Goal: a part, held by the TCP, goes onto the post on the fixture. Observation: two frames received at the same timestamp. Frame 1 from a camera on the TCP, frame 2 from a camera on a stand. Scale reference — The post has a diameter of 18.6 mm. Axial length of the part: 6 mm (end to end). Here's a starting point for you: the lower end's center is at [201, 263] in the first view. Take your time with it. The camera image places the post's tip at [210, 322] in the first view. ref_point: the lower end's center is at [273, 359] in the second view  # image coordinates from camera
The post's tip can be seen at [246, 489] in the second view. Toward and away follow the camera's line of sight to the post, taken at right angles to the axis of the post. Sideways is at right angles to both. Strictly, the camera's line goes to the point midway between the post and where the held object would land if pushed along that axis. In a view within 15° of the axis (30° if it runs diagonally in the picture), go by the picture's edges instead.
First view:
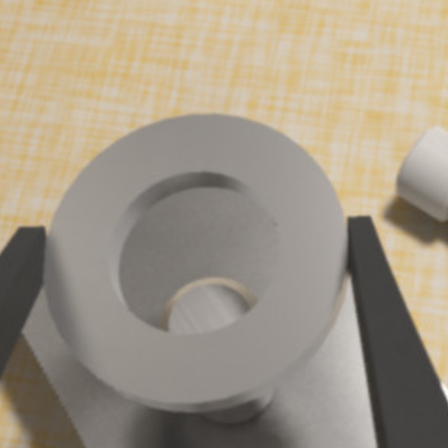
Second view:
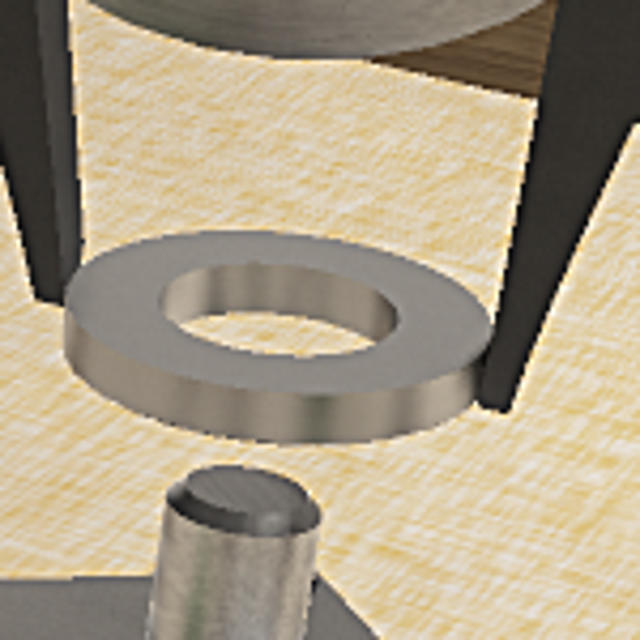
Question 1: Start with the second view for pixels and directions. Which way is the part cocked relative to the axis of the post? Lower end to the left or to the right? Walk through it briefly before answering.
Lower end at [273, 359]
10 mm back along its center line: [282, 276]
If it were straight, that would be at [286, 275]
The difference has a component of 4.4 px to the left
At about 8.79 px/mm, that's 4.4 / 8.79 = 0.5 mm
Its upper end leans asin(0.5 / 10) = 3° that way, so its lower end points to the right
=> right
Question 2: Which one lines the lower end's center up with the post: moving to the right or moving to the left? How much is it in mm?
left, 0.9 mm
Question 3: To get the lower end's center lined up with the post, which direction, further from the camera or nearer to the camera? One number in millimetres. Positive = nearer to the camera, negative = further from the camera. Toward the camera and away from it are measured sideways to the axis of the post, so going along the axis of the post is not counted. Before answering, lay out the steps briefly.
The second view: lower end at [273, 359], post at [246, 489]
The first view: lower end at [201, 263], post at [210, 322]
Let g be the gap along the axis, d the offset away from the second view's camera, and s the offset to the right in the second view
s ≈ 0.9 mm
In the second view it looks 15.0 mm out along the axis: 0.93 g + 0.36 d = 15.0
In the first view it looks 9.4 mm out along the axis: 0.38 g + 0.9 d - 0.21 s = 9.4
Solving: g = 14.4 mm, d = 4.6 mm
=> 4.6
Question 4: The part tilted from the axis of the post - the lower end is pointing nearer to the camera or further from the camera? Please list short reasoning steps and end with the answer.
If it were straight, the part would be seen about 71° from end-on
It's seen about 68° from end-on
Its upper end leans 71 - 68 = 3° nearer to the camera, so its lower end points further from the camera
=> further
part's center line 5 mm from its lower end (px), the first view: [195, 253]
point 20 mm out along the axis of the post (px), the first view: [193, 277]
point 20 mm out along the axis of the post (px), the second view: [271, 324]
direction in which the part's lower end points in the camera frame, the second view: [-0.06, 0.82, 0.56]
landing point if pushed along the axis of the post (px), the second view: [256, 476]
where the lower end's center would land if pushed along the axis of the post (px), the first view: [212, 296]
